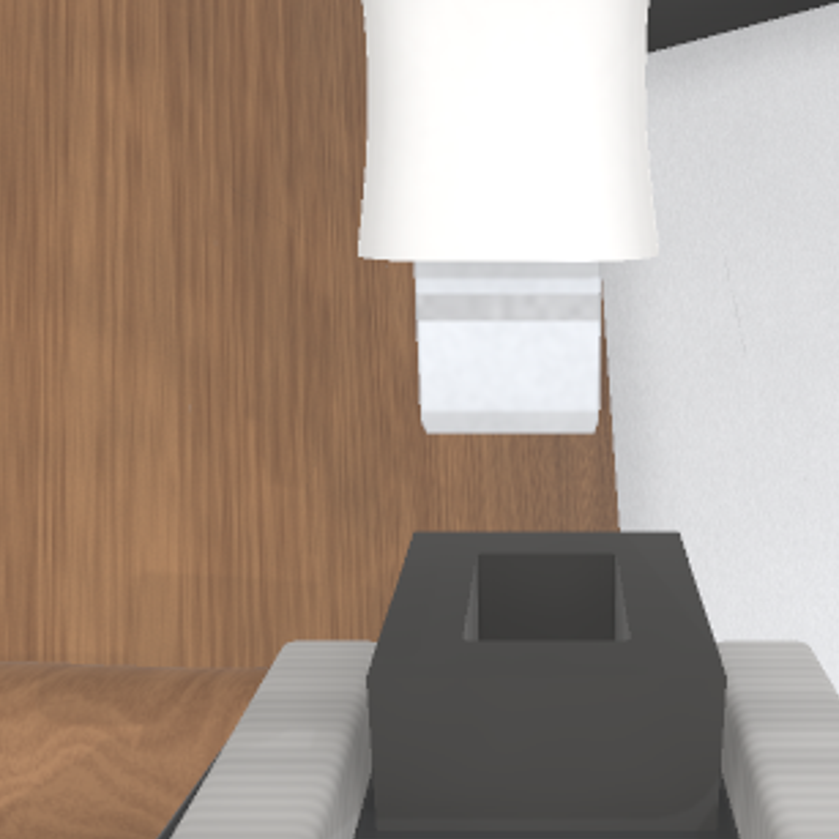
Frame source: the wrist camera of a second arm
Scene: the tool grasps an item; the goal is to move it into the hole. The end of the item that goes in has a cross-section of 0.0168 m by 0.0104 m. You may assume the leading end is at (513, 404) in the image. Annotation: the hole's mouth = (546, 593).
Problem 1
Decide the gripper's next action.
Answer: Shift the item 0.002 m to the right and 0.003 m further from the camera. Then guide it straight in.
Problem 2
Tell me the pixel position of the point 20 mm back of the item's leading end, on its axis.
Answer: (509, 59)
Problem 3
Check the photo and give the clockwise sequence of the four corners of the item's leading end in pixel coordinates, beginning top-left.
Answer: (446, 381), (585, 381), (594, 433), (426, 433)
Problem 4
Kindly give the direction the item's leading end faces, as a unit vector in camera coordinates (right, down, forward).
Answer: [0.00, 0.91, 0.41]
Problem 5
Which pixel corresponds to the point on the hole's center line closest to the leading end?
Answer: (546, 396)
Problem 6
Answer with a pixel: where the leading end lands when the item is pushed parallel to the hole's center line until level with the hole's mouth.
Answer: (515, 606)
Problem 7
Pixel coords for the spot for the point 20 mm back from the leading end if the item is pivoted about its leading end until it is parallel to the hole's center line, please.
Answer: (509, 59)
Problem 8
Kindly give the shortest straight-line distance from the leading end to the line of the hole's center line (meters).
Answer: 0.003 m
